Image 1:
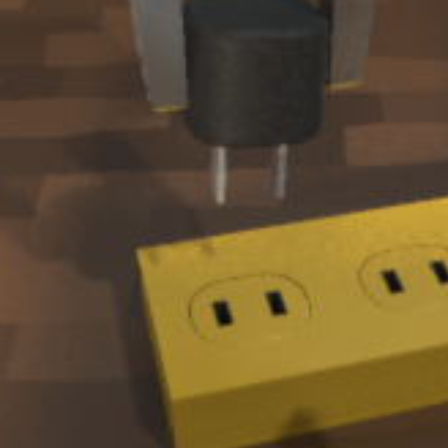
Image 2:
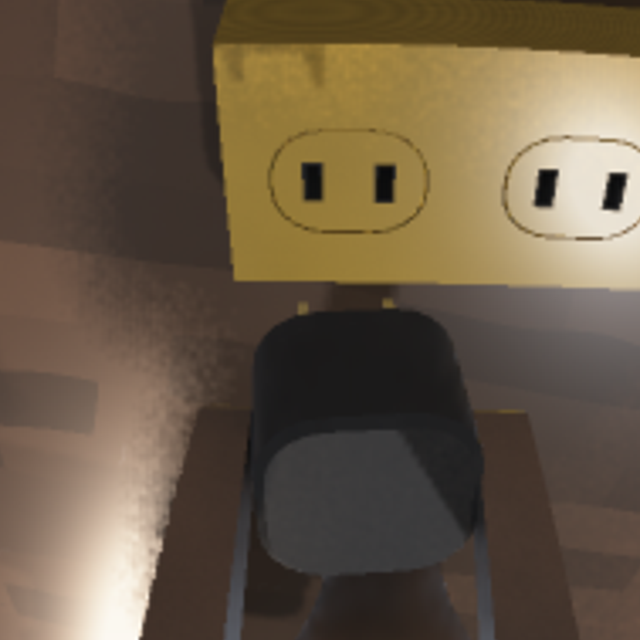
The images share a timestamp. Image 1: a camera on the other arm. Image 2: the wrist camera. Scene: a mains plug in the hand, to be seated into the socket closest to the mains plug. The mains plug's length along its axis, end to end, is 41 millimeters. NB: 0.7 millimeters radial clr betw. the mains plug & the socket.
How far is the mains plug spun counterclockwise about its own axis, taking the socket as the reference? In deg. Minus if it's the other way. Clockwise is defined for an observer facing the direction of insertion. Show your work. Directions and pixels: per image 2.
Across its tip, its midline runs from (297, 319) to (391, 315)
Matched to the socket, that would run from (297, 319) to (391, 315)
So it's rolled about 0°
So: 0
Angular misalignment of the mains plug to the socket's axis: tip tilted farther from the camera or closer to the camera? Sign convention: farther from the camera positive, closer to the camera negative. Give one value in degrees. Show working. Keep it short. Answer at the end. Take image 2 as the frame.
If it were straight, the mains plug would be seen about 42° from end-on
It's seen about 33° from end-on
Its tail end leans 42 - 33 = 9° closer to the camera, so its tip points farther from the camera
So: 9
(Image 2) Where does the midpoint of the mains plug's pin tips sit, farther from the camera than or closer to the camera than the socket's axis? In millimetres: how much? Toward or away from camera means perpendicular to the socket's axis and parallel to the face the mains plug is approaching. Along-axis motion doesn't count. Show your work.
Image 2: tip at (344, 317), socket at (348, 183)
Image 1: tip at (247, 194), socket at (249, 308)
Let g be the gap along the axis, d the offset away from image 2's camera, and s the offset to the right in image 2
s ≈ 0.3 mm
In image 2 it looks 20.3 mm out along the axis: 0.57 g + 0.82 d = 20.3
In image 1 it looks 24.0 mm out along the axis: 0.72 g - 0.68 d + 0.11 s = 24.0
Solving: g = 34.2 mm, d = 1.0 mm
So: Farther, 1.0 mm
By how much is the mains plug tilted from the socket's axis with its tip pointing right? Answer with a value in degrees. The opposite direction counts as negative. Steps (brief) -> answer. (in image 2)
Tip at (344, 317)
30 mm back along its center line: (362, 447)
If it were straight, that would be at (339, 473)
The difference has a component of 21.7 px right
At about 7.77 px/mm, that's 21.7 / 7.77 = 2.8 mm
Its tail end leans asin(2.8 / 30) = 5° that way, so its tip points left
So: -5
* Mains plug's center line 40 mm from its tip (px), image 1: (254, 14)
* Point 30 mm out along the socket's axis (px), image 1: (245, 207)
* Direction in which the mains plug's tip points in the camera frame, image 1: [-0.09, 0.88, 0.46]
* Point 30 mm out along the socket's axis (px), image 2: (344, 293)
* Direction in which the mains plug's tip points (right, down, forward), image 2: [-0.10, -0.63, 0.77]
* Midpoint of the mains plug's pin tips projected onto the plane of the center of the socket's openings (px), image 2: (350, 187)
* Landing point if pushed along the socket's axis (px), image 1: (251, 310)
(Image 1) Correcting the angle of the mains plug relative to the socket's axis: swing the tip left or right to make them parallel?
Right
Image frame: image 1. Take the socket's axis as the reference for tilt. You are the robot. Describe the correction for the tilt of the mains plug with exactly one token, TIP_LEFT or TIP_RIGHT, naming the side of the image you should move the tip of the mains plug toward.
TIP_RIGHT
